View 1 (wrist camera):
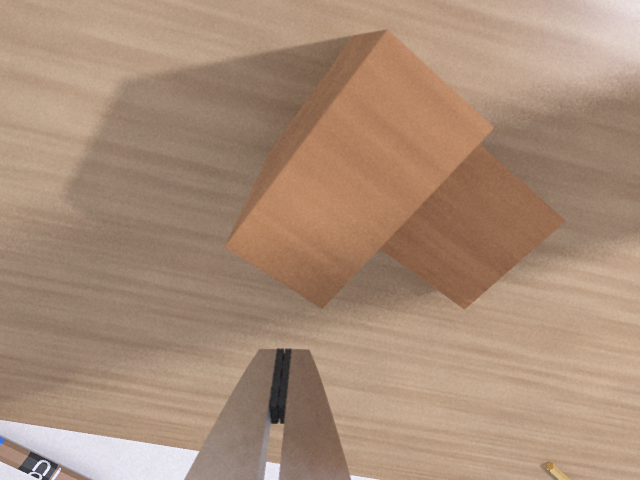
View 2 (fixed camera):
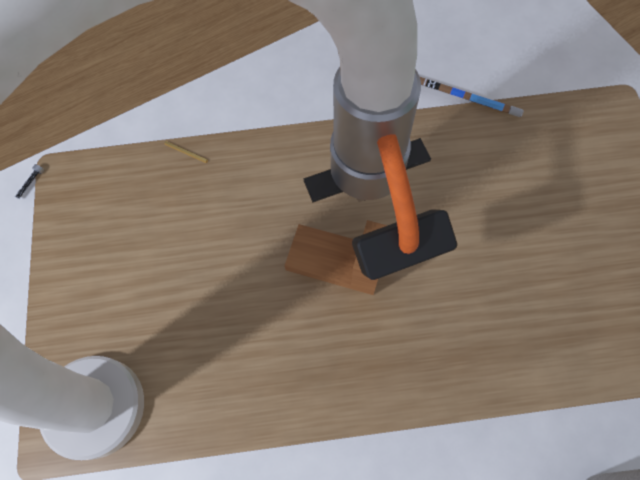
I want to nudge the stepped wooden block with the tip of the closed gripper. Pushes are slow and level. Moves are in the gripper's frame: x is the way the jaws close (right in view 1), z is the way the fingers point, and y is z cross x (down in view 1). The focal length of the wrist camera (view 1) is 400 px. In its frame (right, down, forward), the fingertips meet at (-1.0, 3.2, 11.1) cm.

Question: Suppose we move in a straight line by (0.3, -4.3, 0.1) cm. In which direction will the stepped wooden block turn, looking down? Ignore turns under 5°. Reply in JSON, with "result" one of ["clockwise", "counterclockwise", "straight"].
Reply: {"result": "clockwise"}
